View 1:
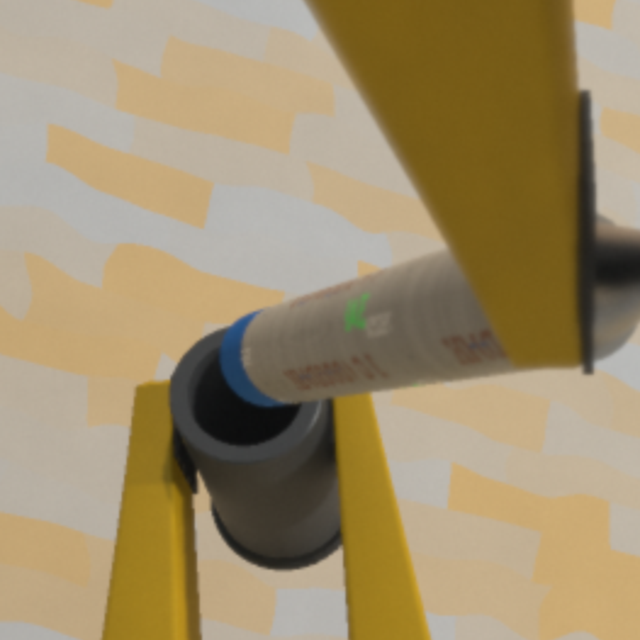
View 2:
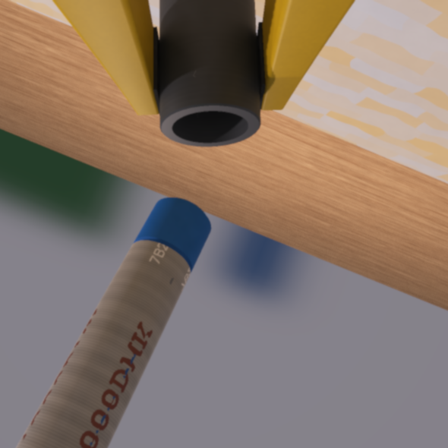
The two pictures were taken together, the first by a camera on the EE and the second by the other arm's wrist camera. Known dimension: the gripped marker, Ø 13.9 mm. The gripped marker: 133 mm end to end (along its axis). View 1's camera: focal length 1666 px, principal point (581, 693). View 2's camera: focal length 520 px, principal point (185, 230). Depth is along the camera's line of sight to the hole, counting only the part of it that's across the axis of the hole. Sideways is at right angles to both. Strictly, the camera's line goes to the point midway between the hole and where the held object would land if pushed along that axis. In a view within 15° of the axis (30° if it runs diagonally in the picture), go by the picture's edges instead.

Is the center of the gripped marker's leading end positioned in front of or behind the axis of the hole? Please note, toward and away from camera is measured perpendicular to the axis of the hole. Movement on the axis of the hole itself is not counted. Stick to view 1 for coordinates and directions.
In front
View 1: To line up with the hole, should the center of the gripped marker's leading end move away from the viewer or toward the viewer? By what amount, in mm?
Away, 7.8 mm
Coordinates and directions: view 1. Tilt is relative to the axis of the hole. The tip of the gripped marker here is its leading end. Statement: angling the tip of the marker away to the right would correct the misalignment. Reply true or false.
true
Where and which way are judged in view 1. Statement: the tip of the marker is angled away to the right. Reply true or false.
false
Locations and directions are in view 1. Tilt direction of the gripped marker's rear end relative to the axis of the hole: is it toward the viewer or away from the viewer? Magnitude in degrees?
Toward, 29°
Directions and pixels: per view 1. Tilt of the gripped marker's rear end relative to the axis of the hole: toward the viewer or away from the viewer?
Toward
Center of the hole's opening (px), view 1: (245, 392)
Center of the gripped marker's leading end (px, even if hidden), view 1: (264, 359)
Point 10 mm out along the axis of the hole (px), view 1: (235, 365)
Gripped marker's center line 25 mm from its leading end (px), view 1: (314, 347)
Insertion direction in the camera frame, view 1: [-0.03, 0.26, 0.97]
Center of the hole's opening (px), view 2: (210, 128)
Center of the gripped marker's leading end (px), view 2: (184, 215)
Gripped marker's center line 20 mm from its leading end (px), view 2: (147, 286)
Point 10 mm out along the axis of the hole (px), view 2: (211, 166)
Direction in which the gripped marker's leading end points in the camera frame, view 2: [0.38, -0.75, 0.54]
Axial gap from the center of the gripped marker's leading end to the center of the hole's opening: 24.0 mm
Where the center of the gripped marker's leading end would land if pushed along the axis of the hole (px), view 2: (183, 117)
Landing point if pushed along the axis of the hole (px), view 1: (286, 425)
